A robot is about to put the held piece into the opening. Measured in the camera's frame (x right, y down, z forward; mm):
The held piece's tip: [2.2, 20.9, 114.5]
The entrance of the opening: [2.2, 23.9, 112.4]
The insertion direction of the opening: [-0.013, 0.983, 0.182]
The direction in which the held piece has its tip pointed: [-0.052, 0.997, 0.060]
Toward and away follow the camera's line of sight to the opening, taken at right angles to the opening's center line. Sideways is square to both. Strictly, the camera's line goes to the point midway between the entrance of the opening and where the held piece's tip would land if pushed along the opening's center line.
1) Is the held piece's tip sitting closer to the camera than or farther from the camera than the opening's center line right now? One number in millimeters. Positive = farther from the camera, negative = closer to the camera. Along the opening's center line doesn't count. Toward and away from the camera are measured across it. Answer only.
2.6
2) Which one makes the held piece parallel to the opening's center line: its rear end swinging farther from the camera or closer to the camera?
closer
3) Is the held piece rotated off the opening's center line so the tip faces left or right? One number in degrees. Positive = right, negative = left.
-2
